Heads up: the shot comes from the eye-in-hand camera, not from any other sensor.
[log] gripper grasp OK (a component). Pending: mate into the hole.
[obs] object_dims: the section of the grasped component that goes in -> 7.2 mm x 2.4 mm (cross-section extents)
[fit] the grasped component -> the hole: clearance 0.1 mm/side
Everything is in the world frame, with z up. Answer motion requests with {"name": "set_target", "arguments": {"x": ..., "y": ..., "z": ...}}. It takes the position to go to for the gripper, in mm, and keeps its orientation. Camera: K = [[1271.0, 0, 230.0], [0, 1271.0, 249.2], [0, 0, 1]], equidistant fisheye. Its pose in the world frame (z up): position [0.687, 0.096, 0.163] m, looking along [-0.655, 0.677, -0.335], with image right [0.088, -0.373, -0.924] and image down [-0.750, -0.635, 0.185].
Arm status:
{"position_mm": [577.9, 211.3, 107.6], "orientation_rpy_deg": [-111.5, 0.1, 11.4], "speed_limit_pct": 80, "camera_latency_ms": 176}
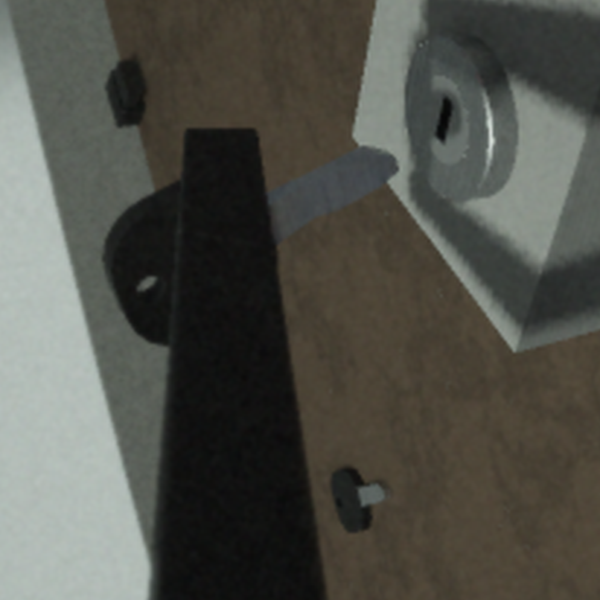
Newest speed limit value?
80%
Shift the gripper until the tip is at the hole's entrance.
{"name": "set_target", "arguments": {"x": 576.1, "y": 220.2, "z": 94.1}}
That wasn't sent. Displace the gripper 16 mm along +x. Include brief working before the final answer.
Now at [577.9, 211.3, 107.6]
Move by [16.0, 0.0, 0.0]
x: 577.9 + 16.0 = 593.9
y: 211.3 + 0.0 = 211.3
z: 107.6 + 0.0 = 107.6
Final answer: {"name": "set_target", "arguments": {"x": 593.9, "y": 211.3, "z": 107.6}}
